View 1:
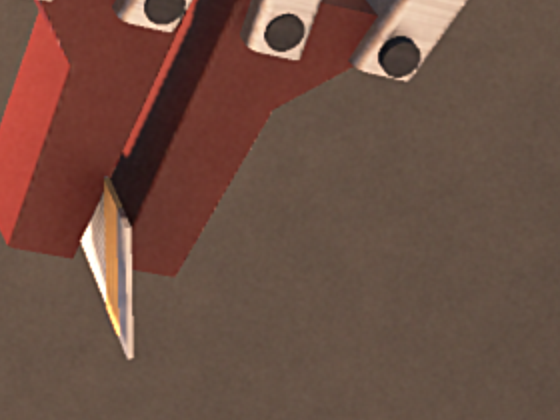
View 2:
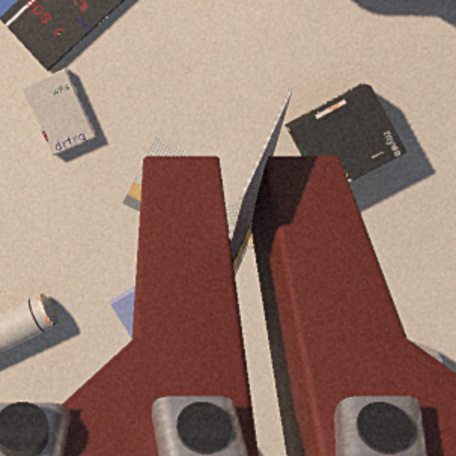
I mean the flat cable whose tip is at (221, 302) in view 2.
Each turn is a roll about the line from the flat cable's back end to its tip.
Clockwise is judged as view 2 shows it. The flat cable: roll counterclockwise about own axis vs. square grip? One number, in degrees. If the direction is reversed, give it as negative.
-24
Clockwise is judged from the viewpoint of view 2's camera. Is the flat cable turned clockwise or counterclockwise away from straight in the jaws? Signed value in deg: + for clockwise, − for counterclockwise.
24
